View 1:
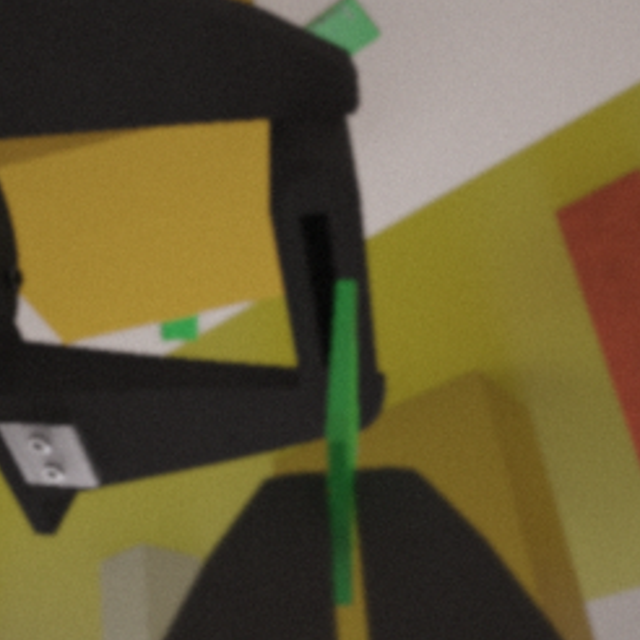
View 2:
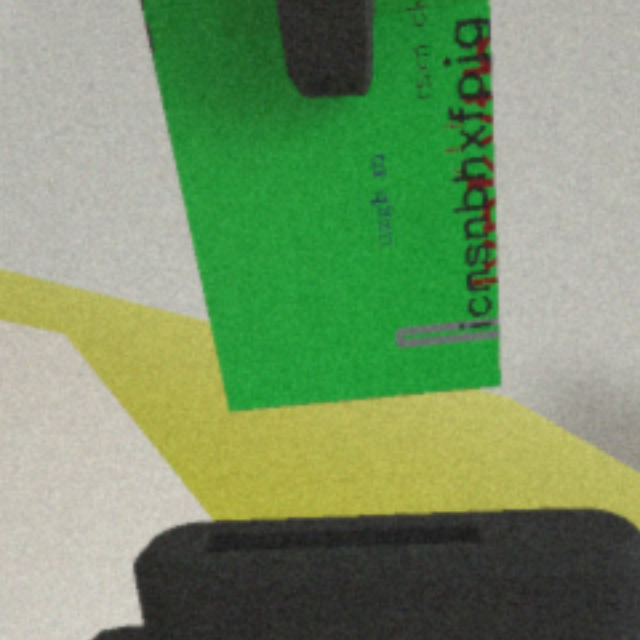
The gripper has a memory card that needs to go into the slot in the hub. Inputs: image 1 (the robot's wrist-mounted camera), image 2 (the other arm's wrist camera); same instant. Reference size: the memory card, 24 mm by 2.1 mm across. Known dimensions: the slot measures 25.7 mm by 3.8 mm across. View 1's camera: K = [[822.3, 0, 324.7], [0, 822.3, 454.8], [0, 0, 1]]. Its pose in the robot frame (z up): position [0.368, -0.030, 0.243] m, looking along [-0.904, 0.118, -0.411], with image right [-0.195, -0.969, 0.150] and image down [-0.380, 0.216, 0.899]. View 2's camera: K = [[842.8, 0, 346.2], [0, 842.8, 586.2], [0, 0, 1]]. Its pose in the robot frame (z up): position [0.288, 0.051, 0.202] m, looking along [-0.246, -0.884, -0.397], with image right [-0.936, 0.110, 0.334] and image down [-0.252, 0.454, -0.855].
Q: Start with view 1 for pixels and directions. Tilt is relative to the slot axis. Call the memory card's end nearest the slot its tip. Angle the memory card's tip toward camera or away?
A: toward
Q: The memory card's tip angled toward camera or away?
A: away
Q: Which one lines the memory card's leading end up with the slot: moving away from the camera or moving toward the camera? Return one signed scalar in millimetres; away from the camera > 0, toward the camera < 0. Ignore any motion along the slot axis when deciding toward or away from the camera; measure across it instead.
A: -2.4
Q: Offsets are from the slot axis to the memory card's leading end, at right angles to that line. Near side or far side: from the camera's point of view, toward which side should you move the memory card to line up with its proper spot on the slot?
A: Near side
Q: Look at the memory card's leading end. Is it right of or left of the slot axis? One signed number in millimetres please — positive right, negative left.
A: 2.3
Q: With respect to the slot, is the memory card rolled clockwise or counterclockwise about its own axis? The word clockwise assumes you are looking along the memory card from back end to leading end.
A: clockwise
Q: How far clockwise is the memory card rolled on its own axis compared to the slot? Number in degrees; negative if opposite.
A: 4.6
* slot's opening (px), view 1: (324, 296)
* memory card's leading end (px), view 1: (348, 361)
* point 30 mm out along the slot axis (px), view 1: (337, 438)
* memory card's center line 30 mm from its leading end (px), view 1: (341, 518)
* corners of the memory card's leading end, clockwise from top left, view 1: (337, 280), (354, 280), (357, 432), (342, 432)
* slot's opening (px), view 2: (341, 537)
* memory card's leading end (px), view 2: (362, 396)
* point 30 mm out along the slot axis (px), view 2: (322, 182)
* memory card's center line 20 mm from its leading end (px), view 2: (331, 144)
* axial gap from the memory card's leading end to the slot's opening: 12.7 mm
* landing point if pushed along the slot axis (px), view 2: (367, 526)
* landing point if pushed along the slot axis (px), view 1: (342, 308)
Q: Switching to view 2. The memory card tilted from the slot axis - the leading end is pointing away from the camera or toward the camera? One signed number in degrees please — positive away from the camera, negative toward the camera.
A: 4.9
